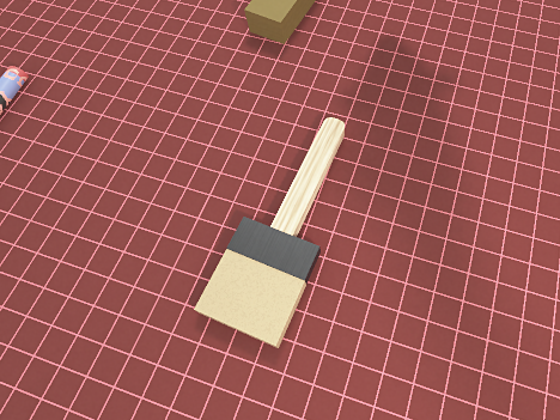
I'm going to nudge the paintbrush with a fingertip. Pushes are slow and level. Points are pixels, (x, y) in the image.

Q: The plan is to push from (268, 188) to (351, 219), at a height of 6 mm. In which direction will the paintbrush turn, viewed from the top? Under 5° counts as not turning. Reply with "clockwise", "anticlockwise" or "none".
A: clockwise
